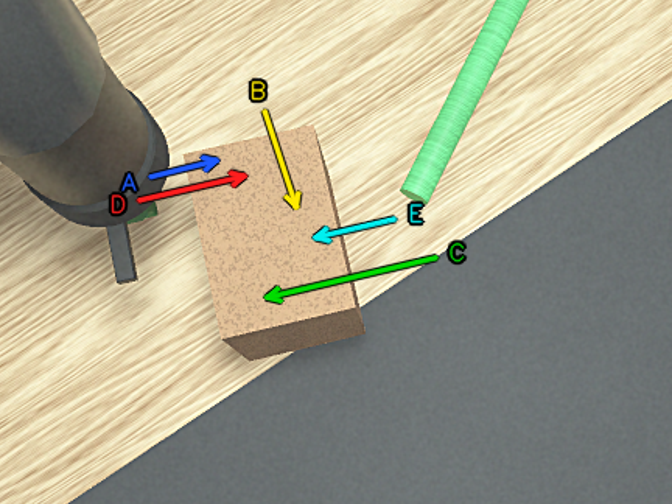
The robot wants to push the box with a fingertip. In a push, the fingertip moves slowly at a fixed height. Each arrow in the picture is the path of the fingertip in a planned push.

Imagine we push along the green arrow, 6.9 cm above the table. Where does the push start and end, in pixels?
From (435, 257) to (267, 297)

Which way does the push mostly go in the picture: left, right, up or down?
left

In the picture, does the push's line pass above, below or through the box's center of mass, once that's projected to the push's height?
Below it

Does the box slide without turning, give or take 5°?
No.
